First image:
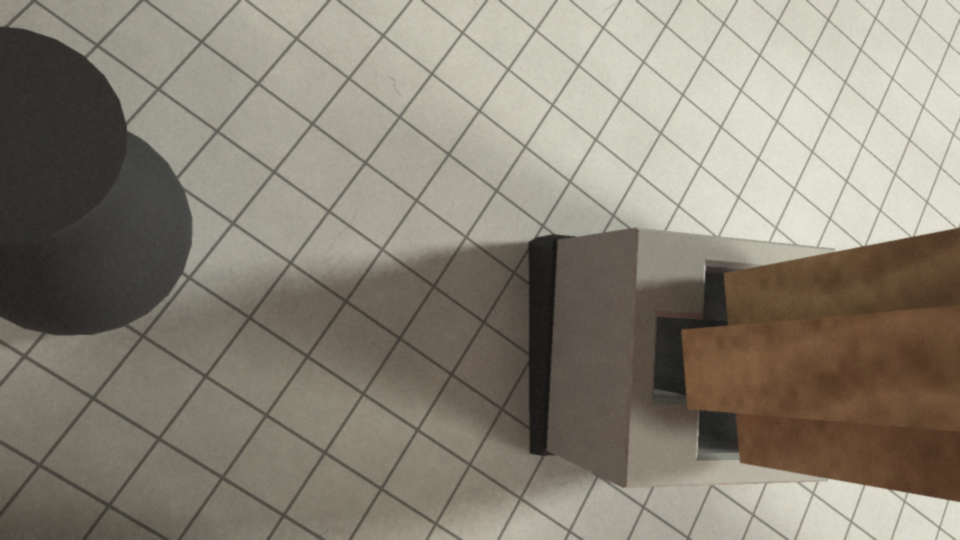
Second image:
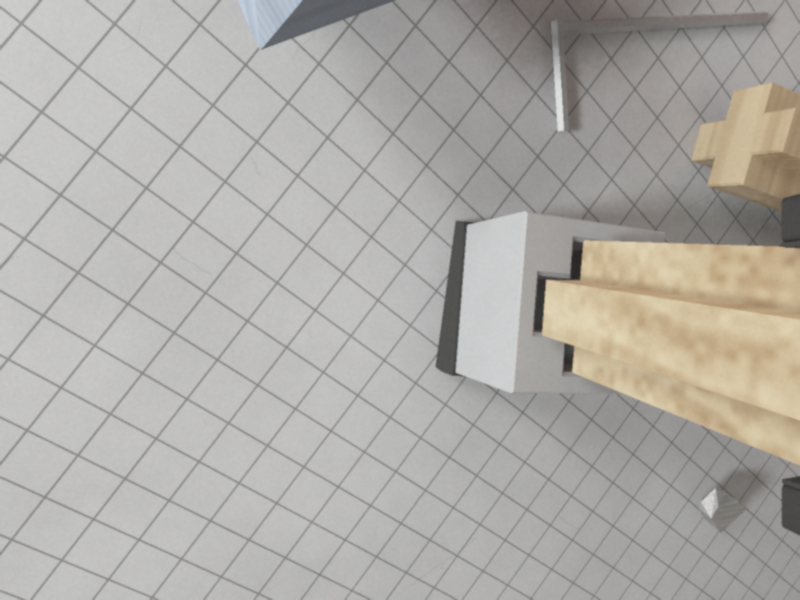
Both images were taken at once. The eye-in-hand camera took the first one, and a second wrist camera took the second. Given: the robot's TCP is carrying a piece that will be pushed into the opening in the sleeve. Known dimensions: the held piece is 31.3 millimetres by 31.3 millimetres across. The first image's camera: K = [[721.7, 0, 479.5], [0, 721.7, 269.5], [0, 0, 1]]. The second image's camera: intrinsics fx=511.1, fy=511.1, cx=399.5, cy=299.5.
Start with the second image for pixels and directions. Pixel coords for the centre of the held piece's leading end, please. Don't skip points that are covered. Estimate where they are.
(598, 307)
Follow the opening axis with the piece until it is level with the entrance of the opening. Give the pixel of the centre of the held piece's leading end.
(588, 306)
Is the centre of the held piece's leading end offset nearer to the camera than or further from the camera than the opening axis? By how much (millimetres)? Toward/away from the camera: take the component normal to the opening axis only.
Nearer, 1.6 mm
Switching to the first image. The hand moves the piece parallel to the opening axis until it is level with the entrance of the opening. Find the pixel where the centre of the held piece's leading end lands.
(745, 362)
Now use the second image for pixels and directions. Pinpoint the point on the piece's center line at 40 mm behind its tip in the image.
(763, 341)
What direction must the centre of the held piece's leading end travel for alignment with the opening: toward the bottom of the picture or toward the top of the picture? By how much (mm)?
Down, 0.4 mm
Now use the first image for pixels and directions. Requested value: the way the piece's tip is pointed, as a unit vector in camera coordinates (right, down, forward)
[-0.33, 0.13, 0.93]
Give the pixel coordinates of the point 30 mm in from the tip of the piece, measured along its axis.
(919, 363)
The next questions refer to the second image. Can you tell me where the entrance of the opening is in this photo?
(593, 308)
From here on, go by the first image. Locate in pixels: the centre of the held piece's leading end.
(759, 364)
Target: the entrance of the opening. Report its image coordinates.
(737, 360)
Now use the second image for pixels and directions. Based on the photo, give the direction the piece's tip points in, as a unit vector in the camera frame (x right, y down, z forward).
[-0.33, -0.13, 0.94]
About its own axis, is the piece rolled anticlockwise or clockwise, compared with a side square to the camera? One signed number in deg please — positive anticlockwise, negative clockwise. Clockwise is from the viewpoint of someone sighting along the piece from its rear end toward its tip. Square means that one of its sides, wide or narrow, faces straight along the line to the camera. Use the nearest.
10
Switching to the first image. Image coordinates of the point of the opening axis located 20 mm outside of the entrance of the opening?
(828, 372)
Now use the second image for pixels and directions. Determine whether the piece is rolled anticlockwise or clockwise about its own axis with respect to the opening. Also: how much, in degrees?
Anticlockwise, 4 degrees
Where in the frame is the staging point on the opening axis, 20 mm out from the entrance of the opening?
(658, 312)
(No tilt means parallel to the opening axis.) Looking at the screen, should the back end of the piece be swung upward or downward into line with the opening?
upward
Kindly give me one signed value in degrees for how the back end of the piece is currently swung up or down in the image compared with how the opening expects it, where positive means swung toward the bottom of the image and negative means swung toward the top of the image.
+6°
